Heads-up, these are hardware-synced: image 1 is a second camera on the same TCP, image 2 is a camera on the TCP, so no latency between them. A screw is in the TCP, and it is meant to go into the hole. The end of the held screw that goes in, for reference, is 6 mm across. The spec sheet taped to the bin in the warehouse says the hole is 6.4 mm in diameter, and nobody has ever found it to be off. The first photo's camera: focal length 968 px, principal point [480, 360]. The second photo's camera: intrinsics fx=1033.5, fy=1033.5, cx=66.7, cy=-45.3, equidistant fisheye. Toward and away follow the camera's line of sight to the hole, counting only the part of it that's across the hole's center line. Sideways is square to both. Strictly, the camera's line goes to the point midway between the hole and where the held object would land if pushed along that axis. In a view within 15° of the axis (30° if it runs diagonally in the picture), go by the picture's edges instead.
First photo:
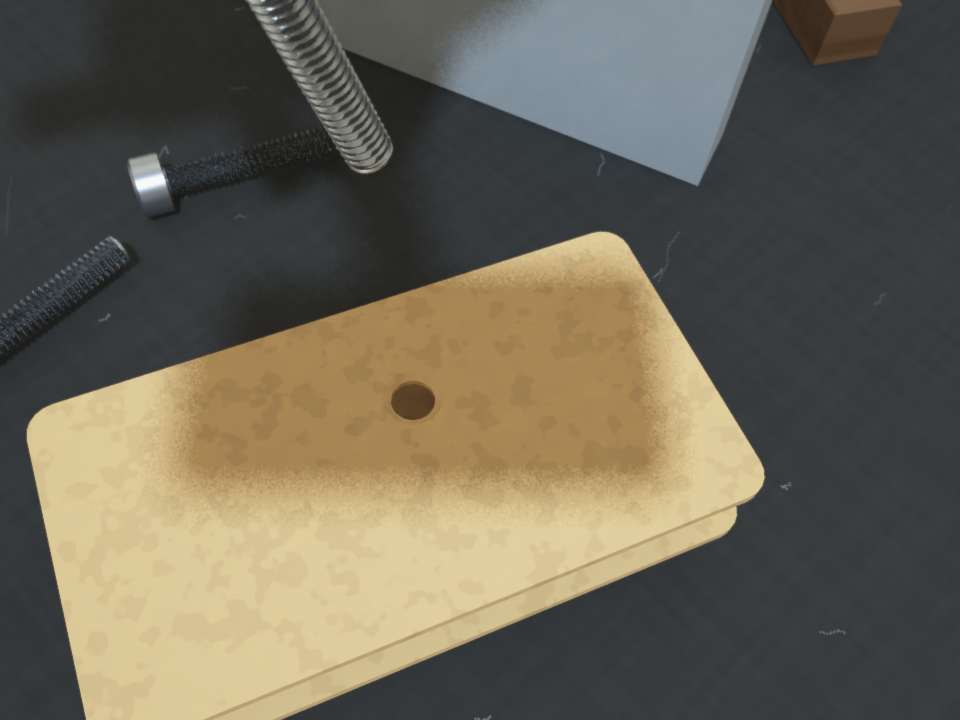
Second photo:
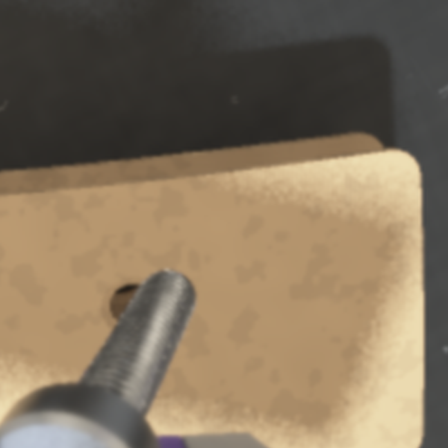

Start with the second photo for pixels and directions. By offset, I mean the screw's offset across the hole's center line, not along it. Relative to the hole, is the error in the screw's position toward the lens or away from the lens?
Toward the lens

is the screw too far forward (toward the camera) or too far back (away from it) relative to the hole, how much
too far forward, 13.1 mm

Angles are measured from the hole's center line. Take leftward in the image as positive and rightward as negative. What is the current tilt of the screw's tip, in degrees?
-16°

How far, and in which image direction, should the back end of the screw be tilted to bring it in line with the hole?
16° to the right

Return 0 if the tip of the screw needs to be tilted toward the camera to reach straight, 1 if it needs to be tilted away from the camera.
0

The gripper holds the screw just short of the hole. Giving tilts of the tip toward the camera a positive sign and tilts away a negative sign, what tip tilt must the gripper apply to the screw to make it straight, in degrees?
+7°
